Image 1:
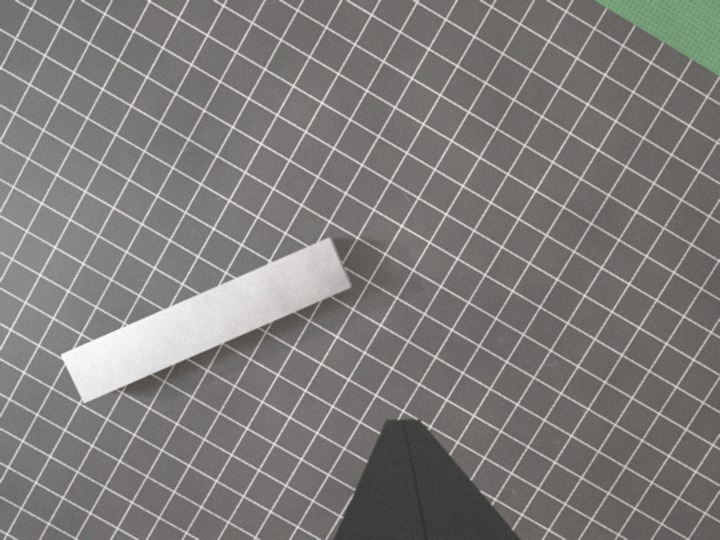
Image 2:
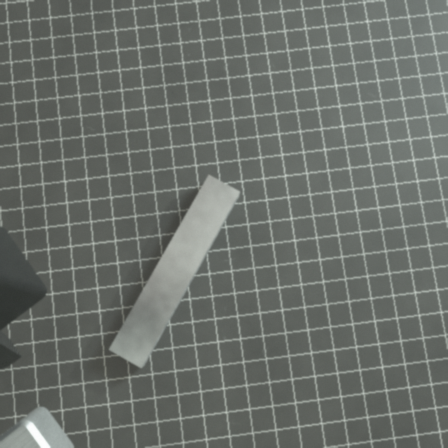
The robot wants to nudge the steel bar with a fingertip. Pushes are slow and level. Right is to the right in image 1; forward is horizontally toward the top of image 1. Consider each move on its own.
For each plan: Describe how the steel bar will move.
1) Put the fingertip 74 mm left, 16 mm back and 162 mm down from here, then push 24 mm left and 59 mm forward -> It slides, and turns counterclockwise by about 35° (seen from above).
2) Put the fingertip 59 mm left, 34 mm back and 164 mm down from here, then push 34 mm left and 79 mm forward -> It slides, and turns counterclockwise by about 35° (seen from above).
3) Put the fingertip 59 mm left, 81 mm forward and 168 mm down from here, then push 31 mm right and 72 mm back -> It slides, and turns clockwise by about 25° (seen from above).
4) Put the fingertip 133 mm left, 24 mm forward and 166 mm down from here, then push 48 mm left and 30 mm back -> It slides along with almost no turn.
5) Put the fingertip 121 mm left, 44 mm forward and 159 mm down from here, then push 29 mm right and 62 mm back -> It slides, and turns clockwise by about 25° (seen from above).
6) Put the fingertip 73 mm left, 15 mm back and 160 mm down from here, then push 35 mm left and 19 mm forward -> It slides along with almost no turn.
